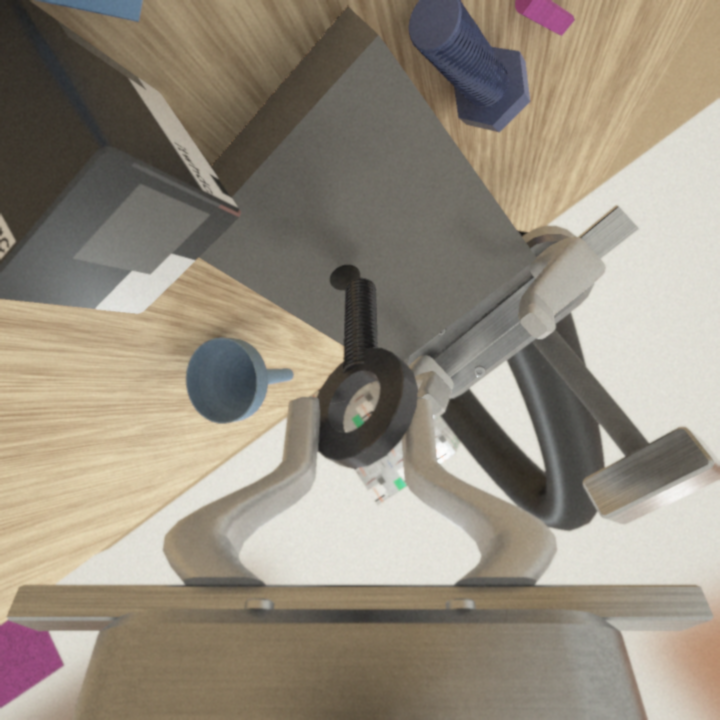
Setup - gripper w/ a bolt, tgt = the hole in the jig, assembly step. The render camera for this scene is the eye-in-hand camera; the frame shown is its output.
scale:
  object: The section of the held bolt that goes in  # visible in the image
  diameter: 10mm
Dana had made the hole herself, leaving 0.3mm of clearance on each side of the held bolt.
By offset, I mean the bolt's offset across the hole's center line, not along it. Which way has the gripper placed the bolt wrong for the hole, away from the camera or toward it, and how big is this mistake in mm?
Toward the camera, 1.0 mm.
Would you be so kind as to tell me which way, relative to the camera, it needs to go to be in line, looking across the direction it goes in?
Away from the camera
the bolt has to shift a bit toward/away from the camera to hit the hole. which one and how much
away, 1.0 mm
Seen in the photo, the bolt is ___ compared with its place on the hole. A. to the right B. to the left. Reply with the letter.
A
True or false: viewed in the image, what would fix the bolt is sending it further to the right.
False
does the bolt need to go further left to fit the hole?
yes
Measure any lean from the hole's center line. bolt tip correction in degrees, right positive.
-15.5
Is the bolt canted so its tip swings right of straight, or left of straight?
Right
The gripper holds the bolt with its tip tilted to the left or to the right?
The tip is tilted to the right.
